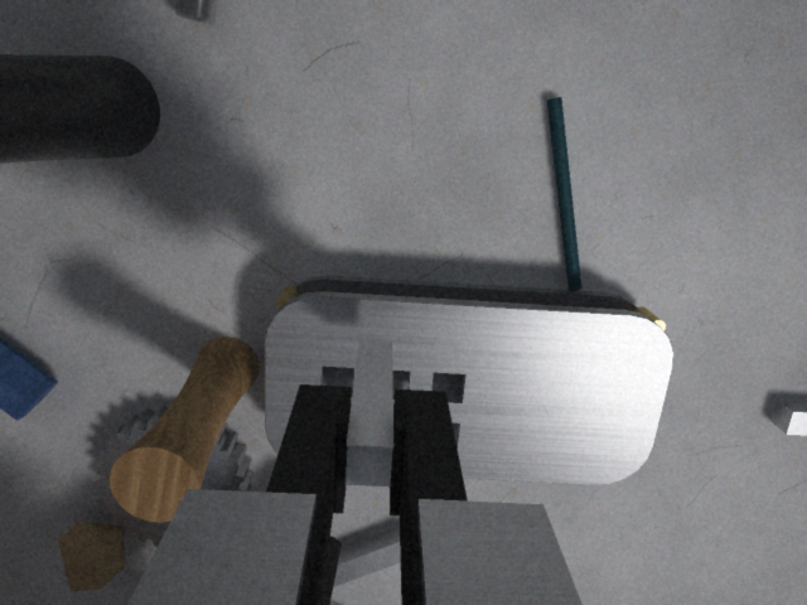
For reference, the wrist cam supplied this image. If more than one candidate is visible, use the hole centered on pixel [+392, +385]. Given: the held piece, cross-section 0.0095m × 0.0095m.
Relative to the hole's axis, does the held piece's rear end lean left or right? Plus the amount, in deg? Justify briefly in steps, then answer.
Tip at [375, 353]
50 mm back along its center line: [369, 448]
If it were straight, that would be at [369, 448]
The difference has a component of 0.0 px right
At about 4.69 px/mm, that's 0.0 / 4.69 = 0.0 mm
Its rear end leans asin(0.0 / 50) = 0° that way
Answer: 0 deg

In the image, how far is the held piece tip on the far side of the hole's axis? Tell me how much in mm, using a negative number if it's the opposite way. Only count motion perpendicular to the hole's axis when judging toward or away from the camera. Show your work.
Tip at [375, 353], hole at [392, 385]
Gap along the axis ≈ 17.4 mm
Pushed straight in, it lands at [376, 332]
Its miss has a component of 52.8 px closer to the camera
Scale that way ≈ 2.81 px/mm
Offset = 52.8 / 2.81 = 18.8 mm
Answer: -18.8
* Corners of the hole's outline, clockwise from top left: [377, 369], [410, 371], [408, 400], [375, 398]
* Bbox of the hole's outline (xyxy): [375, 369, 410, 400]
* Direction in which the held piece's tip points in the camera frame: [-0.01, -0.32, 0.95]
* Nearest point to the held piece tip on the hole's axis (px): [393, 411]
